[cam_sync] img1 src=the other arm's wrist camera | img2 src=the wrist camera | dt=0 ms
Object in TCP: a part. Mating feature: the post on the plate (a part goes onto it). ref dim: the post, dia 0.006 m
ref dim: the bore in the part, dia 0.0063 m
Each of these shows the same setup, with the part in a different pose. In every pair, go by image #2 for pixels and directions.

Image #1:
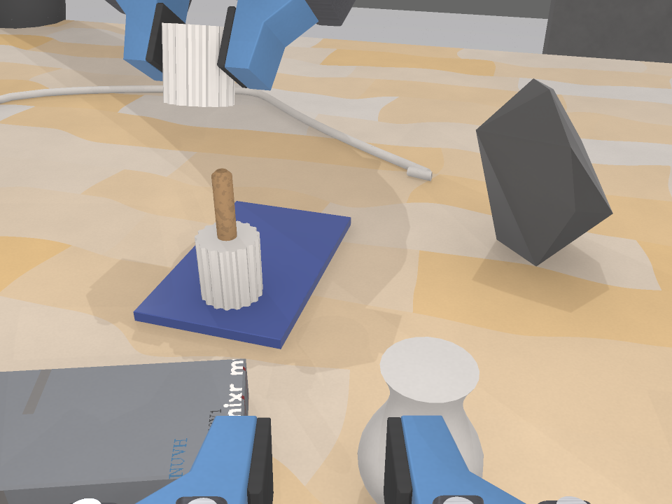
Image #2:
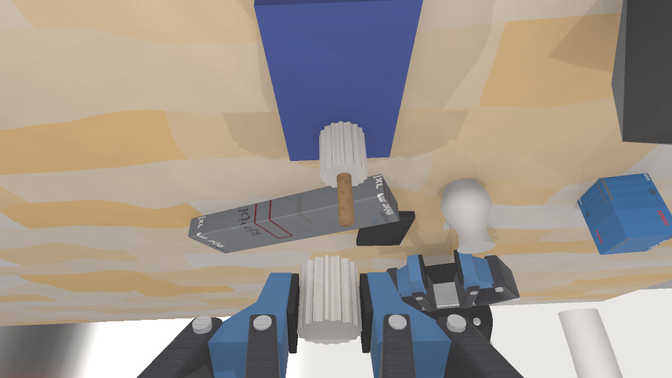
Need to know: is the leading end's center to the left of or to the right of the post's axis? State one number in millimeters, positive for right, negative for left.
-7.0
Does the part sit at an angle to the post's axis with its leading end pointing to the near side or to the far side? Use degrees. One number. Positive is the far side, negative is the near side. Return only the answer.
13.9
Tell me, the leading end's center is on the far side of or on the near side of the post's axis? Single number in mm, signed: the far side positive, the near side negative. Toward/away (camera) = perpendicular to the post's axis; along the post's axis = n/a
-4.0

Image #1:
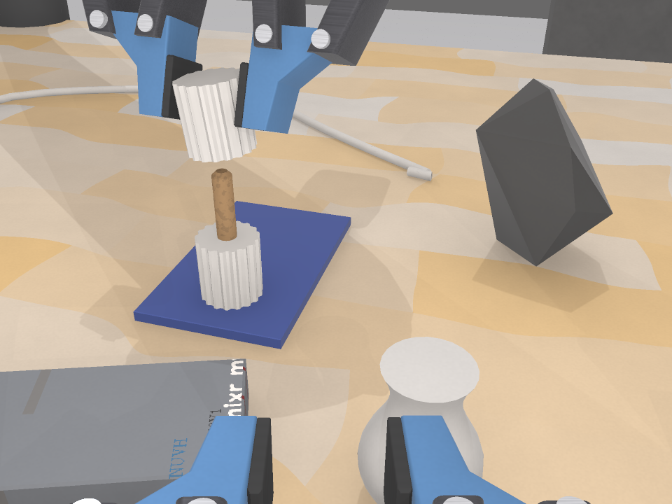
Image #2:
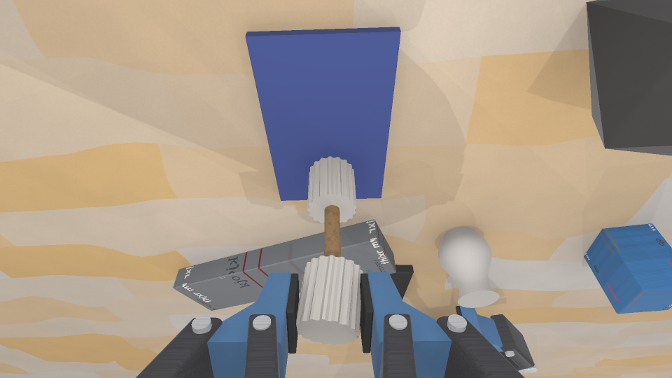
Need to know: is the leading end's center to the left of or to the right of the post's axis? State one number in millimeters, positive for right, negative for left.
0.4
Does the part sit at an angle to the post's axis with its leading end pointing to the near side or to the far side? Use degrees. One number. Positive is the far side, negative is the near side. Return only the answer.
0.6
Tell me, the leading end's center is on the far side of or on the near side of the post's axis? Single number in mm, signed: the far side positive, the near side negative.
-1.3

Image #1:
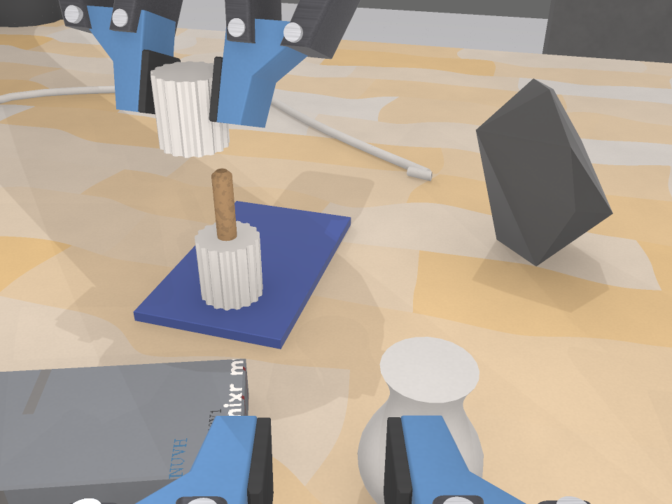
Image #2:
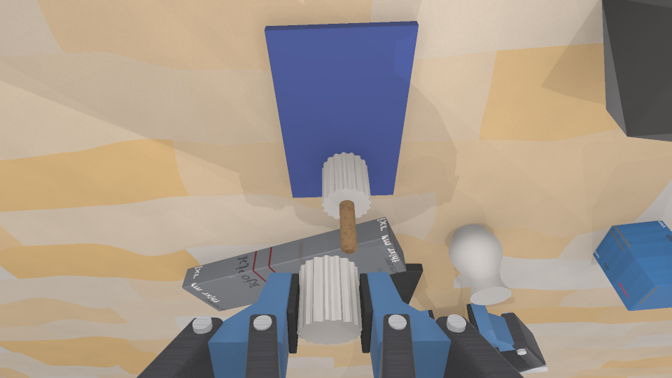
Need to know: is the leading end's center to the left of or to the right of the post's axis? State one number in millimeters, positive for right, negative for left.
-7.5
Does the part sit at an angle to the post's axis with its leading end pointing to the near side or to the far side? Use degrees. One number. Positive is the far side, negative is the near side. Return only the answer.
0.0
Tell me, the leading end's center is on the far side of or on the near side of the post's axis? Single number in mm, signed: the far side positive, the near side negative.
0.1

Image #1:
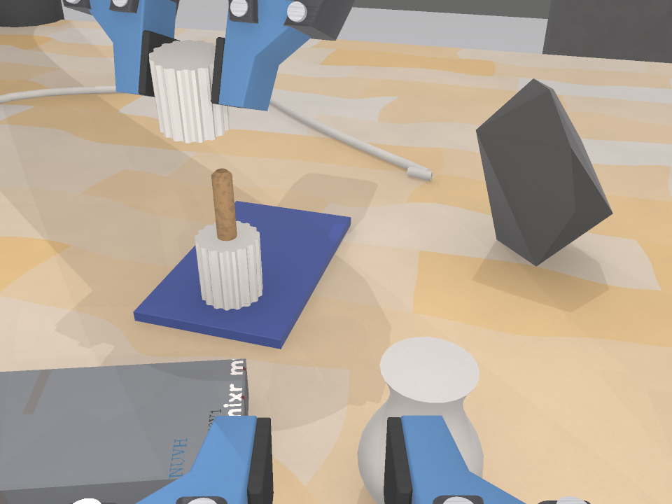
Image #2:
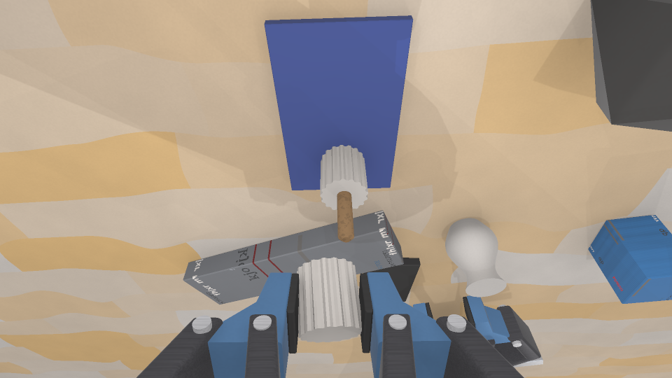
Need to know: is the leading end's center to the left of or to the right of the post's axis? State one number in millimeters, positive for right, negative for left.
-7.3
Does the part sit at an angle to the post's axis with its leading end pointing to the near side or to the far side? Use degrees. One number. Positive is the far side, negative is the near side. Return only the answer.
-7.8
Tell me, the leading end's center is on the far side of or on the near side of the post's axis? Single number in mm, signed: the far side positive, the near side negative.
-0.8
